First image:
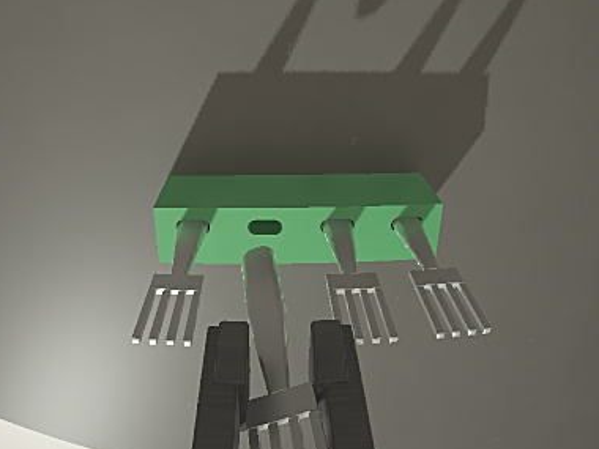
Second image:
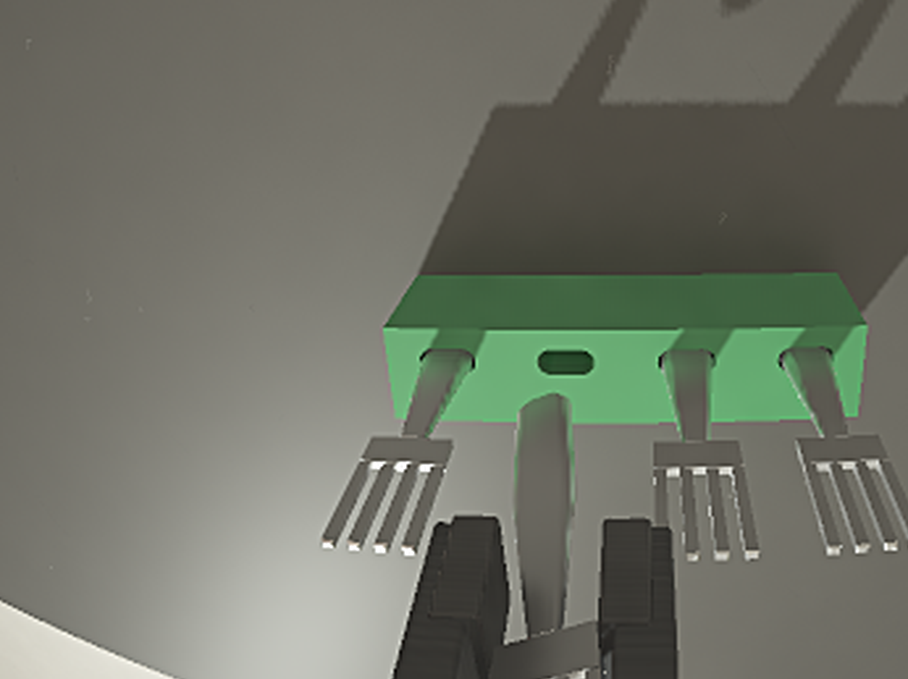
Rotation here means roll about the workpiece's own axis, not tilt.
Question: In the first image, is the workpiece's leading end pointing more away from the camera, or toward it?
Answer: away
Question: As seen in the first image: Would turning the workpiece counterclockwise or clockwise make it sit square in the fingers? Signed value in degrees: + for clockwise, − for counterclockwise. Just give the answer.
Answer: 19
